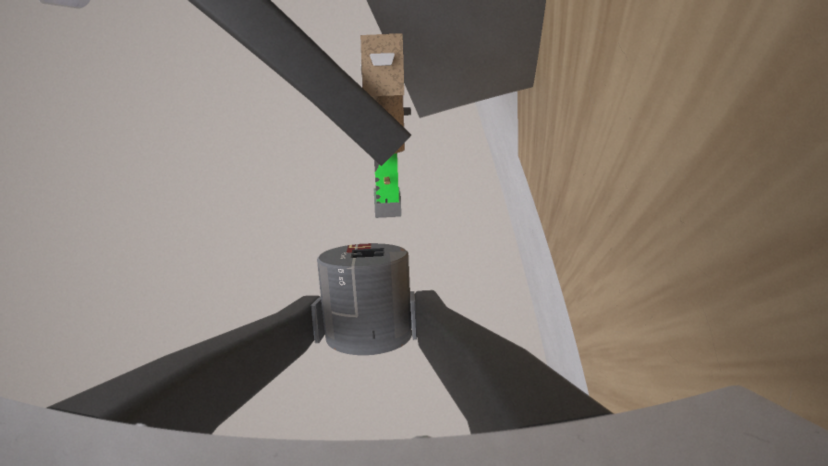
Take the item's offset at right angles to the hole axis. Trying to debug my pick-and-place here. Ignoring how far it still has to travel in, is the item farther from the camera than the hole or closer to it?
Farther

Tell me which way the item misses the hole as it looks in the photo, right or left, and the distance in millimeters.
Right, 8 millimeters

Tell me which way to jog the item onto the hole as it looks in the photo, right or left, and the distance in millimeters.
Left, 8 millimeters

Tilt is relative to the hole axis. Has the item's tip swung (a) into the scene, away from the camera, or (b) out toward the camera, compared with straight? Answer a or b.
a

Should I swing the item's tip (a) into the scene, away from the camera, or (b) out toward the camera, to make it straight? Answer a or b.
b

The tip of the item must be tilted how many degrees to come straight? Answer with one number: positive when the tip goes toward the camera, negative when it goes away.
+7.1°
